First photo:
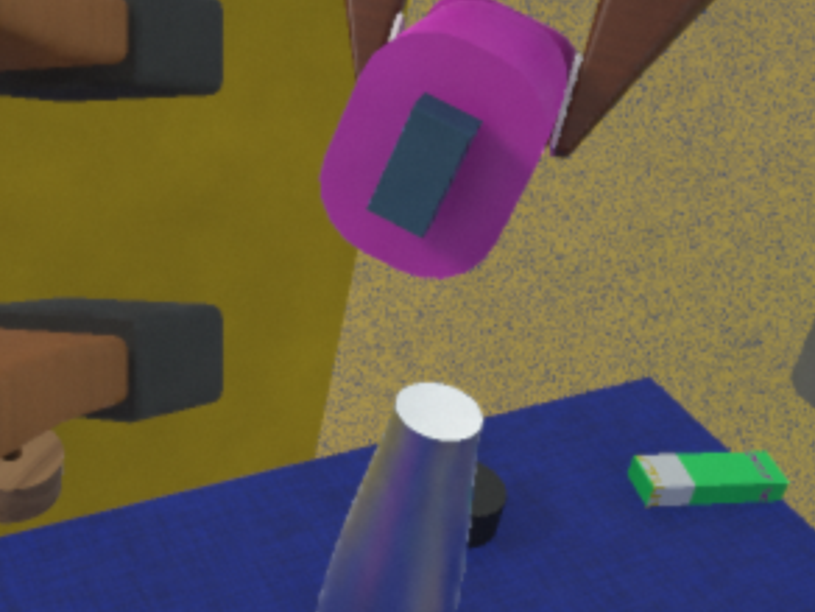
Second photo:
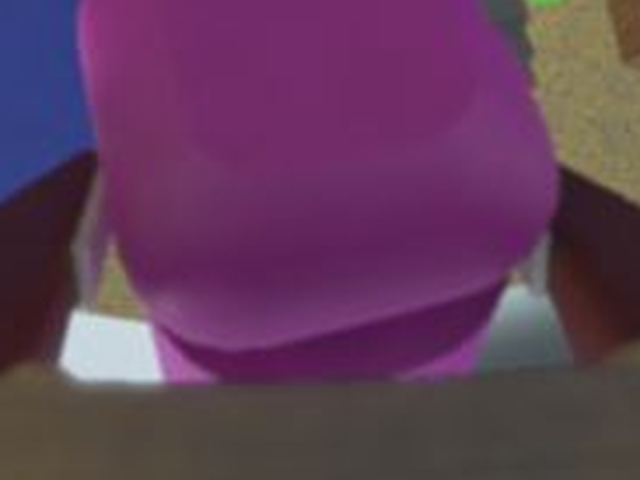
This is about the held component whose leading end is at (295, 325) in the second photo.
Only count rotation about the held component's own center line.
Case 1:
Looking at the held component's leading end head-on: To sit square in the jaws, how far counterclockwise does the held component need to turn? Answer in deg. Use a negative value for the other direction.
13

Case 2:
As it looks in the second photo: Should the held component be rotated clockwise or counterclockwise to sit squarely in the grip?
clockwise

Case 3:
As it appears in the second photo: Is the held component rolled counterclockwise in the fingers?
yes

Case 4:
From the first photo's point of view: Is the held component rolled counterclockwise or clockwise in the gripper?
clockwise
